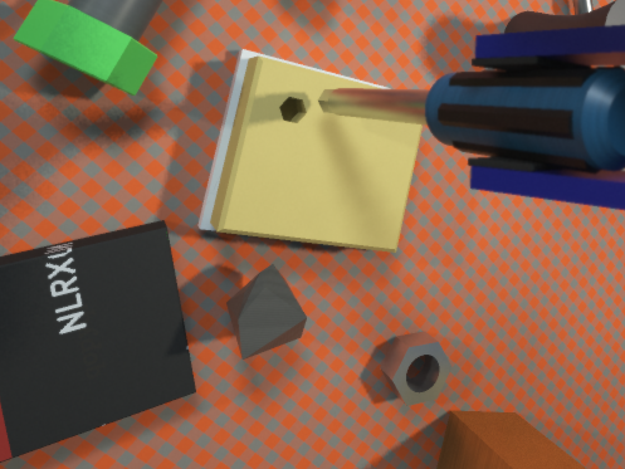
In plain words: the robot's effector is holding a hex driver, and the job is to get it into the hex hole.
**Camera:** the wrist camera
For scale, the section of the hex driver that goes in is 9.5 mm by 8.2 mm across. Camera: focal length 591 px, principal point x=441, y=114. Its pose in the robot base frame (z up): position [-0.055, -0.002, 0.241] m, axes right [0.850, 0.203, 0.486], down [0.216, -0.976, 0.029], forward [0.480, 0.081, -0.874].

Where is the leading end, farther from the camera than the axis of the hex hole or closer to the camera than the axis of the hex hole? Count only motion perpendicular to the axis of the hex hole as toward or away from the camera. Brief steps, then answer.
Leading end at x=329, y=100, hex hole at x=293, y=110
Gap along the axis ≈ 10.4 mm
Pushed straight in, it lands at x=320, y=100
Its miss has a component of 26.9 px farther from the camera
Scale that way ≈ 2.66 px/mm
Offset = 26.9 / 2.66 = 10.1 mm
Final answer: Farther

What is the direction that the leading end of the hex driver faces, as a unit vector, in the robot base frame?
[-0.08, 0.00, -1.00]

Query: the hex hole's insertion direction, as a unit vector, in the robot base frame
[0.00, 0.00, -1.00]

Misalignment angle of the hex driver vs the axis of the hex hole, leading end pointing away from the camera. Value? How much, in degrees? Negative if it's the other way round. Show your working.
Leading end at x=329, y=100
50 mm back along its center line: x=398, y=105
If it were straight, that would be at x=385, y=102
The difference has a component of 12.7 px farther from the camera
At about 3.2 px/mm, that's 12.7 / 3.2 = 4.0 mm
Its rear end leans asin(4.0 / 50) = 5° that way, so its leading end points closer to the camera
Final answer: -5

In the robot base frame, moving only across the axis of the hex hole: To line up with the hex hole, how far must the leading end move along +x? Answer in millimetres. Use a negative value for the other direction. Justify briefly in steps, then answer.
Move down in the image ≈ 4.0 mm, along [0.17, -0.99, 0.00]
Move farther from the camera ≈ -10.1 mm, along [0.99, 0.17, 0.00]
x: 4.0 × 0.17 + -10.1 × 0.99 = -9.3 mm
Final answer: -9.3

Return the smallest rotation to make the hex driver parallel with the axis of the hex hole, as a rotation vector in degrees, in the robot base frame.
[0, -5, 0]

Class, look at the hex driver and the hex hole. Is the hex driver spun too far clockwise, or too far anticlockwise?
anticlockwise

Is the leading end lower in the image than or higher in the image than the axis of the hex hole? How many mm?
Higher, 4.0 mm

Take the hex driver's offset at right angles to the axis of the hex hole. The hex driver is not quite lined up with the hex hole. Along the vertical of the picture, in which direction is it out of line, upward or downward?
Upward

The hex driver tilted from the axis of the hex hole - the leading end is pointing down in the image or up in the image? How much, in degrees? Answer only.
Up, 1°

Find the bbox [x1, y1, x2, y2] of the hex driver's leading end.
[319, 90, 339, 110]

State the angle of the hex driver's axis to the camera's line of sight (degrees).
23°

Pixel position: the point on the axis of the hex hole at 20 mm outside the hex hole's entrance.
x=309, y=111

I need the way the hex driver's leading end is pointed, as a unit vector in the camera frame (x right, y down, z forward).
[-0.55, -0.05, 0.83]

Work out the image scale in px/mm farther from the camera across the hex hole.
2.7

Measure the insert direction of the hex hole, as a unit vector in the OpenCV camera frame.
[-0.49, -0.03, 0.87]
